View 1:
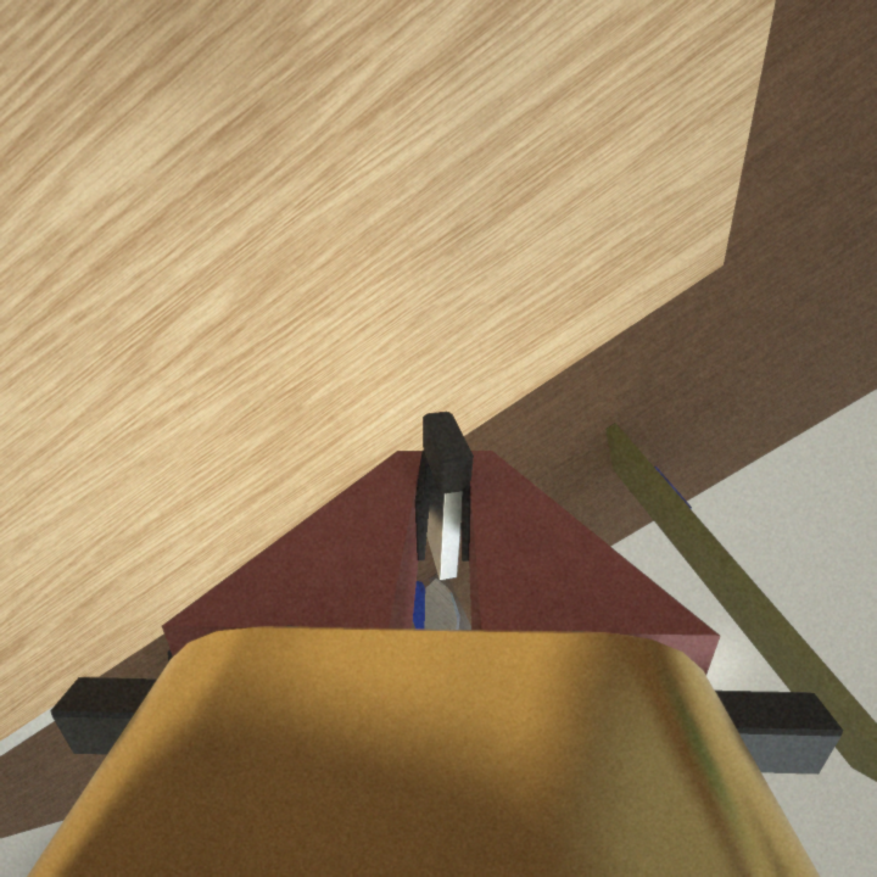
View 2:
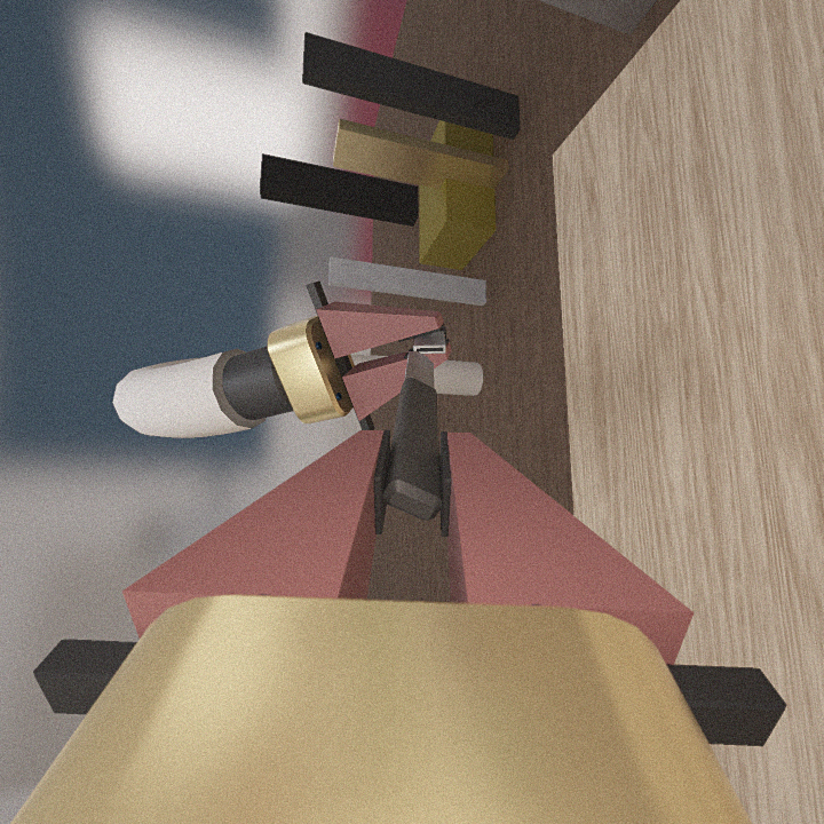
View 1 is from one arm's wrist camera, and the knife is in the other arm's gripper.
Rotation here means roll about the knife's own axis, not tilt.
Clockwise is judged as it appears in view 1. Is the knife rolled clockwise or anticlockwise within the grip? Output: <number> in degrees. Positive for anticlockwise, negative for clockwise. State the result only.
26.4
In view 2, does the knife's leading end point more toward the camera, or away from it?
Away
